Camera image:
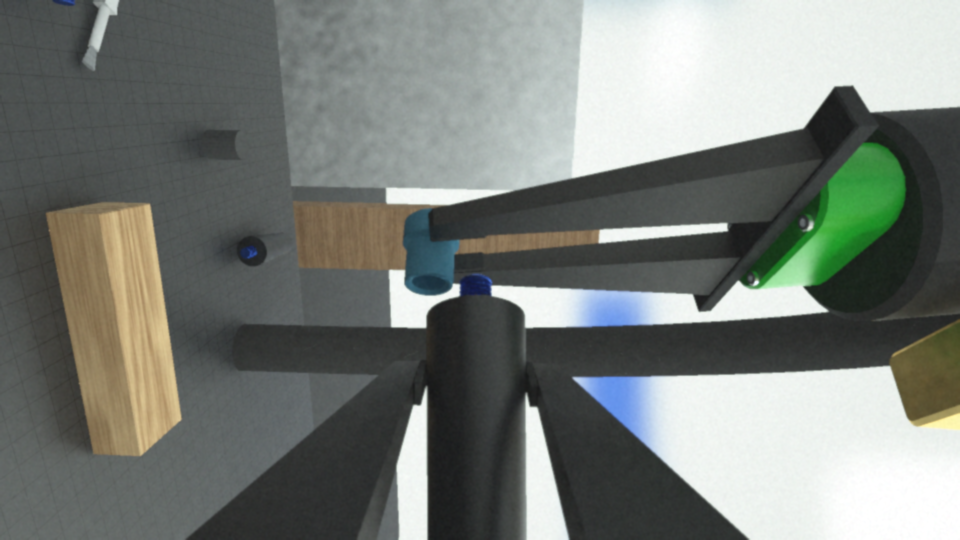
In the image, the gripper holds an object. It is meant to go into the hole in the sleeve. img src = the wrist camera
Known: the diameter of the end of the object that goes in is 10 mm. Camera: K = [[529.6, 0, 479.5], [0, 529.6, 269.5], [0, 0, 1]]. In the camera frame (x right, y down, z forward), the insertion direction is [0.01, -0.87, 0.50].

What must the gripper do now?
Shift the object 14 mm left and 5 mm to the far side. Then guide it straight in.
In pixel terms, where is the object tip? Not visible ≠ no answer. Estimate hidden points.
(475, 281)
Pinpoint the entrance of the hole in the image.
(428, 285)
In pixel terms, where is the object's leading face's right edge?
(491, 282)
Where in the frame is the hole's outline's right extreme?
(445, 286)
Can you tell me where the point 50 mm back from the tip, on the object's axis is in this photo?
(476, 452)
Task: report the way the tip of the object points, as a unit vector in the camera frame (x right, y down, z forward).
[-0.01, -0.85, 0.52]
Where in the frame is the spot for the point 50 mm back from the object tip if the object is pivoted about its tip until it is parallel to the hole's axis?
(473, 454)
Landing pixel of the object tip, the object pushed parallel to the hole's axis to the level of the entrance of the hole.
(475, 279)
